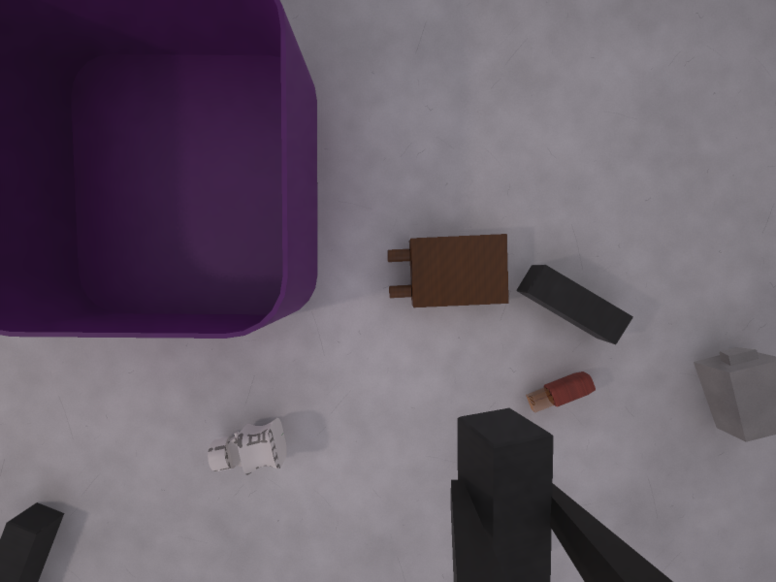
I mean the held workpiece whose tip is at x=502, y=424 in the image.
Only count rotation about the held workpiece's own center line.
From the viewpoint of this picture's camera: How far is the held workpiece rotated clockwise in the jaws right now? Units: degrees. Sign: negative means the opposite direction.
-18
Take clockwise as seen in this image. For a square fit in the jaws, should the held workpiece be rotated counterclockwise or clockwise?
clockwise
